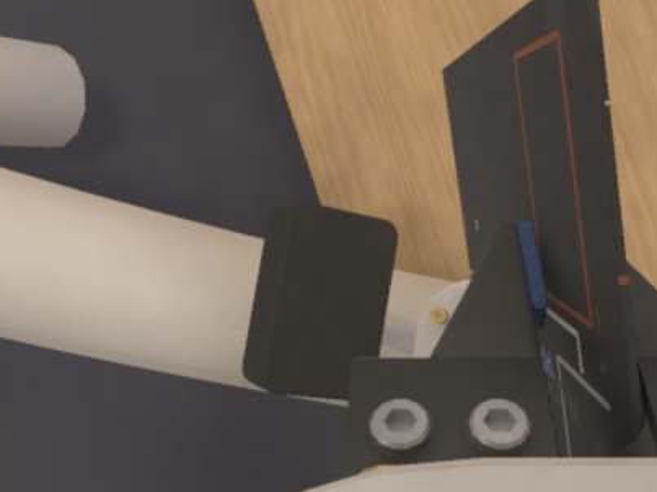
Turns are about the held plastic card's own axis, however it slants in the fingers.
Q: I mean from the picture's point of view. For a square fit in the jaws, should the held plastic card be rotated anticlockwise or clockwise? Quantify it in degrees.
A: clockwise, 8.5°

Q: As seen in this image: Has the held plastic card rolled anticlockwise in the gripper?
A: yes

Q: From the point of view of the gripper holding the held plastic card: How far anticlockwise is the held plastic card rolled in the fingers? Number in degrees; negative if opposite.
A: 8.5
